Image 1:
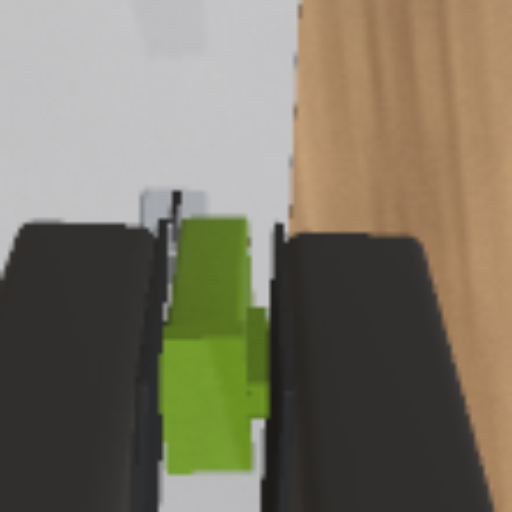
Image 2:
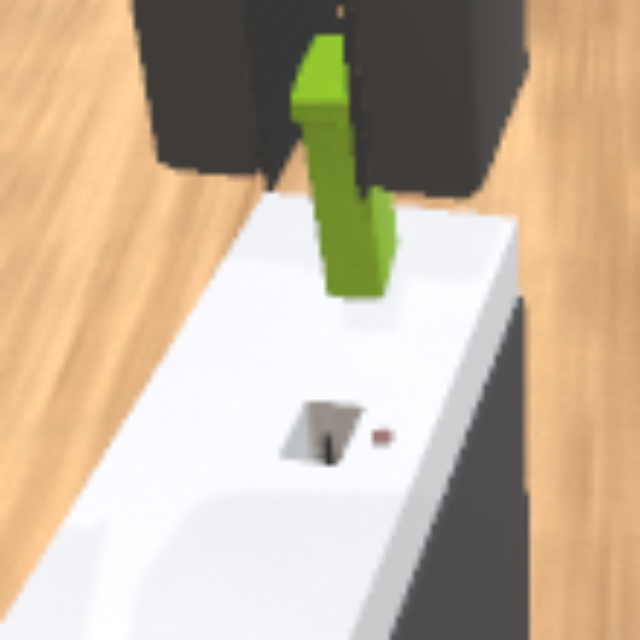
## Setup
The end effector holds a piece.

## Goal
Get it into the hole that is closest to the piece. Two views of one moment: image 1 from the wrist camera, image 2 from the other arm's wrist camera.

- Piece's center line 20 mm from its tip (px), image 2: (336, 78)
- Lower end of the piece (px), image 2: (363, 270)

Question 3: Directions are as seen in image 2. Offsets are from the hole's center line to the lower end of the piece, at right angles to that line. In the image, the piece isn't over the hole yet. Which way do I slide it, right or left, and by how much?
Left, 5 mm

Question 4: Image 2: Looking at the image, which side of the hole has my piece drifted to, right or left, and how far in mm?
Right, 5 mm
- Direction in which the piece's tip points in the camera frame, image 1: [0.03, -0.29, 0.96]

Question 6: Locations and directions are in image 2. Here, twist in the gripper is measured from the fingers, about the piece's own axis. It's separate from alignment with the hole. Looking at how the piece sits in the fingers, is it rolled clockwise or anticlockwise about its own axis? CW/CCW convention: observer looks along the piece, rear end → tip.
Anticlockwise
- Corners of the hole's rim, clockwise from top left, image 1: (140, 187), (208, 190), (204, 288), (138, 285)
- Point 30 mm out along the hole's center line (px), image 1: (155, 378)
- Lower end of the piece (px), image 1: (217, 264)

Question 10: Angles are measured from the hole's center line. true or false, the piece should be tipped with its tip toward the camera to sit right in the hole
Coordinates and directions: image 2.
true

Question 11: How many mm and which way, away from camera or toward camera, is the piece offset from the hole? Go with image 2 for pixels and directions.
2 mm away from the camera.

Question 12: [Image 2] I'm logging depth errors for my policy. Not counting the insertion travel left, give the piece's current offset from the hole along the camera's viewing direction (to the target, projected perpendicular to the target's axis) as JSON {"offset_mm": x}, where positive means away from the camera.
{"offset_mm": 2}
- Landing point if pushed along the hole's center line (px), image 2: (373, 414)
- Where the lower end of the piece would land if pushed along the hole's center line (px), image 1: (220, 202)

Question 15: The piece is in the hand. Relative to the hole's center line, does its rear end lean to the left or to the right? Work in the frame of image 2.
Left
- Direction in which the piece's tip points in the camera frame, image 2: [0.03, 0.77, 0.64]
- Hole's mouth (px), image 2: (321, 431)
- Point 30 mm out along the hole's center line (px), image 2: (296, 142)
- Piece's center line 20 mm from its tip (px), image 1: (205, 398)
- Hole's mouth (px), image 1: (172, 238)

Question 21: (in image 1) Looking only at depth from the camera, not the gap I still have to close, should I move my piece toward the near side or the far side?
Toward the far side.

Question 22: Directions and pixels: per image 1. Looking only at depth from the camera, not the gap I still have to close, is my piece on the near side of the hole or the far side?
It's on the near side.
